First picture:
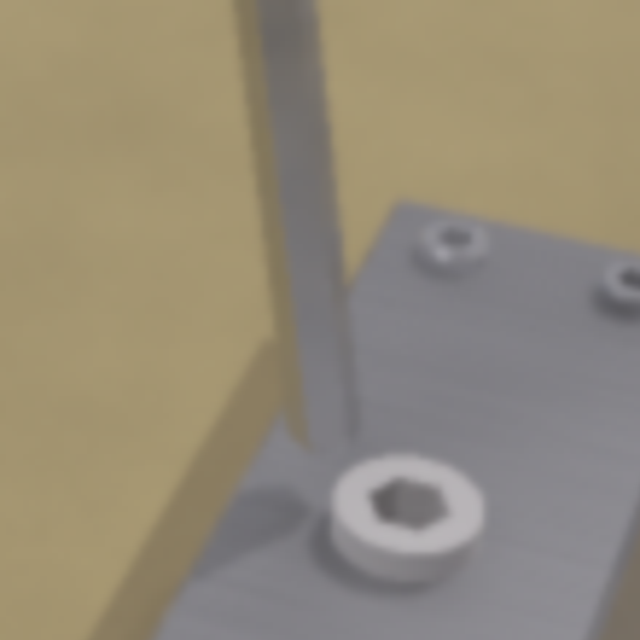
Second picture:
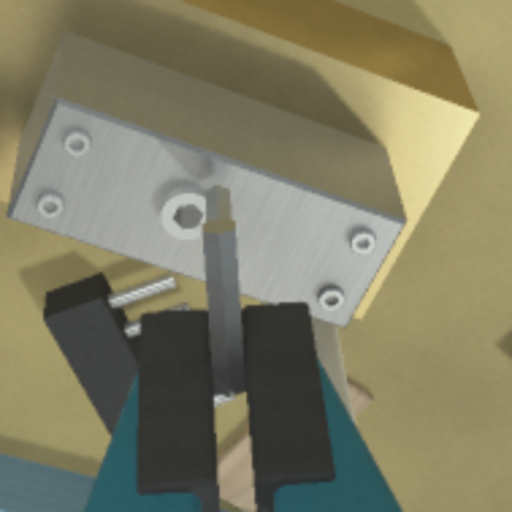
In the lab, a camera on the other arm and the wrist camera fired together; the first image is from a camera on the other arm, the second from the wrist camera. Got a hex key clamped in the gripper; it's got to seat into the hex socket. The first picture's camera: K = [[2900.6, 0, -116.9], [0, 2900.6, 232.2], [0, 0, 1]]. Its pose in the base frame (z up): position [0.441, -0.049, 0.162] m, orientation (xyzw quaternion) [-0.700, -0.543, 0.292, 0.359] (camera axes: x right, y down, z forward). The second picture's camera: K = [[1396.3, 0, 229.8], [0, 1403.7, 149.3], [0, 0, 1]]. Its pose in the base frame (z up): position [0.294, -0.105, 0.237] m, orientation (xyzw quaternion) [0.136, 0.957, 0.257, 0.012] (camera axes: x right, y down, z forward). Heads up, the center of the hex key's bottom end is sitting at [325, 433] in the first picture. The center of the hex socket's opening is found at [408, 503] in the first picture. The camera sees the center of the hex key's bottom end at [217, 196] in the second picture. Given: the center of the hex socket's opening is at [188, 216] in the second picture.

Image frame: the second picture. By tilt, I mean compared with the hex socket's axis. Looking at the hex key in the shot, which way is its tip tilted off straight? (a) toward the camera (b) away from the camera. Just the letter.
b
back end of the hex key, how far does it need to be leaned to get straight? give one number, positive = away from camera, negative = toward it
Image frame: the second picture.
+9°
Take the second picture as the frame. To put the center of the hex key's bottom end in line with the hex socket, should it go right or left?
left
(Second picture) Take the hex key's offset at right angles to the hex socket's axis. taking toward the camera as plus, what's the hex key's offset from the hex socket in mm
+4.2 mm
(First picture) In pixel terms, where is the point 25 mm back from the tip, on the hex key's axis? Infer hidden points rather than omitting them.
[283, 77]
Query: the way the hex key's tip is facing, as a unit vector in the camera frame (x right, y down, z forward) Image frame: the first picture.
[0.18, 0.80, 0.57]
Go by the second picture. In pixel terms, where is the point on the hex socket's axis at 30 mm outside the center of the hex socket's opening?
[192, 334]
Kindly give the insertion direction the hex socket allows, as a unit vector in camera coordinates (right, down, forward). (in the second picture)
[-0.05, -0.50, 0.87]
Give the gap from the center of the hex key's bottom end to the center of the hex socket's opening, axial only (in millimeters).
1.5 mm
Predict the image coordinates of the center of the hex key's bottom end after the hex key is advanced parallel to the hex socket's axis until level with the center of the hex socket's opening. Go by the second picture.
[217, 191]
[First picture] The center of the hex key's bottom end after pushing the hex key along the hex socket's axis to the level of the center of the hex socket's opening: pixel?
[323, 453]
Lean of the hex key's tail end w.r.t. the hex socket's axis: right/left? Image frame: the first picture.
left
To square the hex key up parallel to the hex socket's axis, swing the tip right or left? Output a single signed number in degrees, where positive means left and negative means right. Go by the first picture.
9
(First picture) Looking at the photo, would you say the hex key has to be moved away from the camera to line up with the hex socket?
No
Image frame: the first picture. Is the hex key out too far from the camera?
Yes
